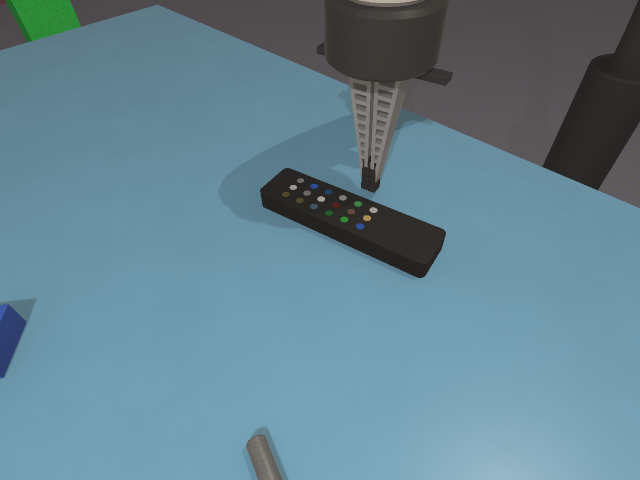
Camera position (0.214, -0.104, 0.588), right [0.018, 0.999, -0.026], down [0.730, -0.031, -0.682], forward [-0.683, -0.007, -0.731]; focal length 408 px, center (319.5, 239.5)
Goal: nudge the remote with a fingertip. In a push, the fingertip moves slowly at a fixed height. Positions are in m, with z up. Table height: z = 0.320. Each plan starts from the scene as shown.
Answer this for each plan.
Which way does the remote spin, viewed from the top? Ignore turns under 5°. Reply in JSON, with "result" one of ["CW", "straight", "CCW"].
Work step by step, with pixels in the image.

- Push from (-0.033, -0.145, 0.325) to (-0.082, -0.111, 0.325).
Center of mass: (347, 217)
Path: (275, 240) to (313, 201)
Looking along the push, its line passes 0.041 m left of the center of mass.
Pushing on the left turns it clockwise.
Answer: {"result": "CW"}

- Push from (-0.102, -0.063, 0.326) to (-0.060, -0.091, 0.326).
Center of mass: (347, 217)
Path: (362, 186) to (335, 215)
Looking along the push, its line passes 0.012 m right of the center of mass.
Pushing on the right turns it counterclockwise.
Answer: {"result": "CCW"}

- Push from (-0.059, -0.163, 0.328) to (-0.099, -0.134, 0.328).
Center of mass: (347, 217)
Path: (257, 217) to (290, 188)
Looking along the push, its line passes 0.069 m left of the center of mass.
Pushing on the left turns it clockwise.
Answer: {"result": "CW"}

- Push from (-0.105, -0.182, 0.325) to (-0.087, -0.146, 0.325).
Center of mass: (347, 217)
Path: (243, 188) to (278, 199)
The line of the push goes through the center of mass.
That leaves almost no lever to turn it.
Answer: {"result": "straight"}

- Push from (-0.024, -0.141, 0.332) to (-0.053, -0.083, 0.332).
Center of mass: (347, 217)
Path: (279, 241) to (344, 215)
The line of the push goes through the center of mass.
That leaves almost no lever to turn it.
Answer: {"result": "straight"}
